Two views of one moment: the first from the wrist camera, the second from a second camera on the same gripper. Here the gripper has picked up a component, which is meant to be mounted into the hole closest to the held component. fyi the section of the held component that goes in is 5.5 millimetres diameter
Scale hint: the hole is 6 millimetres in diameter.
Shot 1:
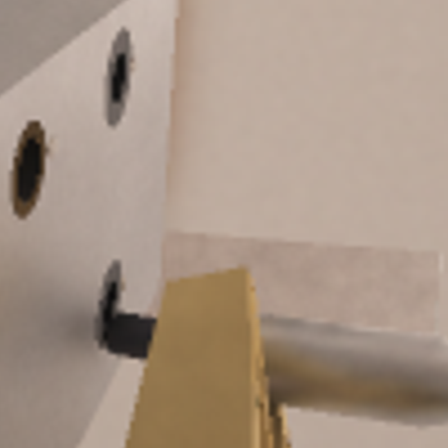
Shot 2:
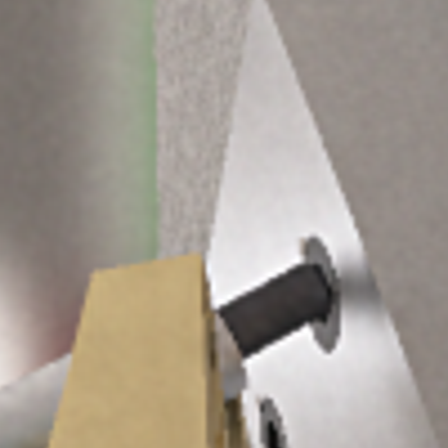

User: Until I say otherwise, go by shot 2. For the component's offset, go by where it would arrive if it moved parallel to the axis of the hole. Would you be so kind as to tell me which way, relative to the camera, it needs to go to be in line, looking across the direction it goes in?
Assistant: Away from the camera

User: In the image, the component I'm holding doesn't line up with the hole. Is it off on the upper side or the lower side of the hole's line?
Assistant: upper

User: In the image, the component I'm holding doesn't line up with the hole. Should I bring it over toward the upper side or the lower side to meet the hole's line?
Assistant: lower

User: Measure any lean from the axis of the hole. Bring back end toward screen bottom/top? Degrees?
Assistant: Toward screen top, 20°
